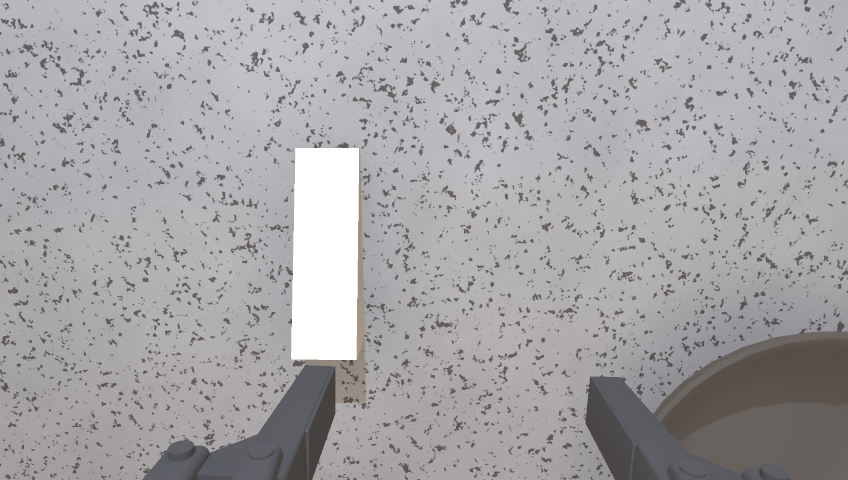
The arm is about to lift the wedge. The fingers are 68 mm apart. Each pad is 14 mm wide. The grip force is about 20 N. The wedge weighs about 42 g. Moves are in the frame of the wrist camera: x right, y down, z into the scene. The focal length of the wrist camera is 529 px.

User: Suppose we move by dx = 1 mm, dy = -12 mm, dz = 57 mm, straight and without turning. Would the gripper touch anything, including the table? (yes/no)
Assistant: no
